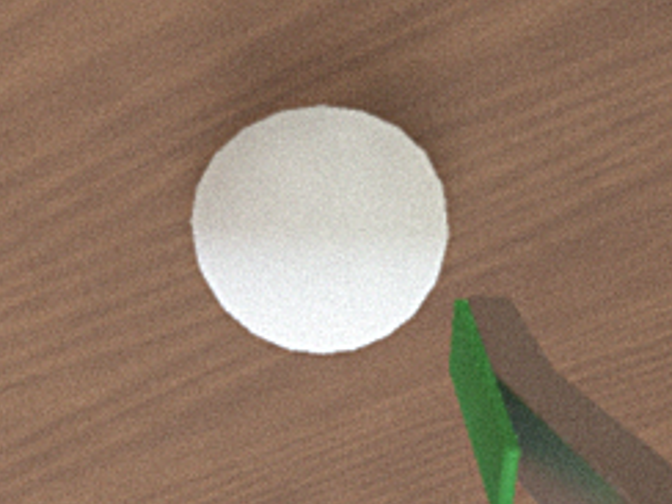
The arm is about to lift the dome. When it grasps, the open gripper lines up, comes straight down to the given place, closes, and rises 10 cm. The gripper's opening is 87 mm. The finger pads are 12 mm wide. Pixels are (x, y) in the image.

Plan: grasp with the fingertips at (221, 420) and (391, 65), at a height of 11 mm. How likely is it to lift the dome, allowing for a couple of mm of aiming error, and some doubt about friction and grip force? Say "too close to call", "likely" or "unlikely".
too close to call
